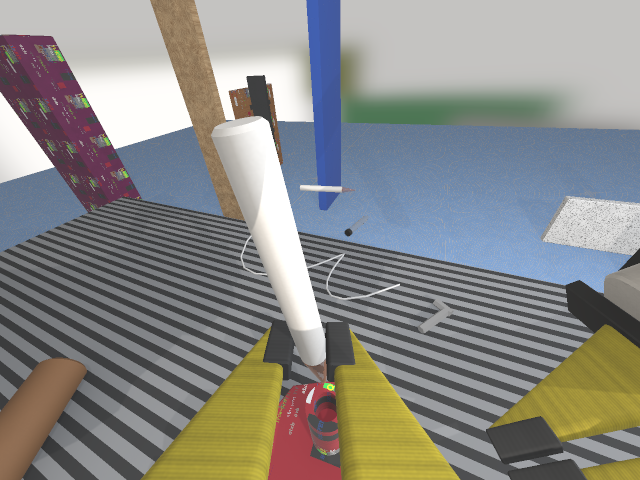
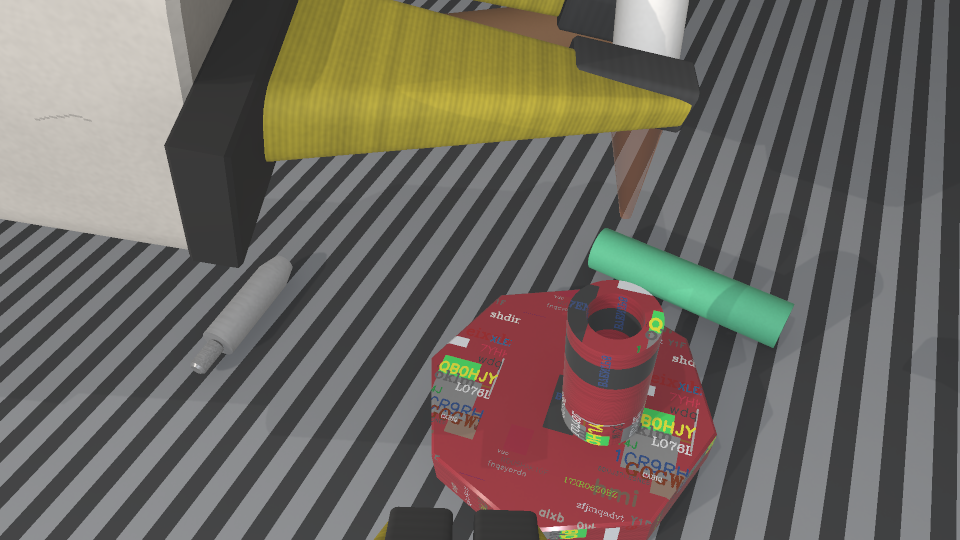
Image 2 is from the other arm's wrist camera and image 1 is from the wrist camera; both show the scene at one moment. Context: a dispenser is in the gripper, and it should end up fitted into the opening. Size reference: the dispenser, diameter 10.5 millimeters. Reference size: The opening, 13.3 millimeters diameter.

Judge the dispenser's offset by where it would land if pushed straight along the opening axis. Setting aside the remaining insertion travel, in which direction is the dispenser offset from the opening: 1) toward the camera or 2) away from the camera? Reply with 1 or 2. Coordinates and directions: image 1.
1

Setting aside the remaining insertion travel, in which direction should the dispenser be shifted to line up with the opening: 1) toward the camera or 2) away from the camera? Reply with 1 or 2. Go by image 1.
2

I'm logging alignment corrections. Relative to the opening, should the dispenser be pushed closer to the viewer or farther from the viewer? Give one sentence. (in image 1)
It should be pushed farther from the viewer.

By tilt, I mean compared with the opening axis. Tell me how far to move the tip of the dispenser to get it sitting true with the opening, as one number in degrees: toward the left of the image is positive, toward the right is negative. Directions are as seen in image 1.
5.9°
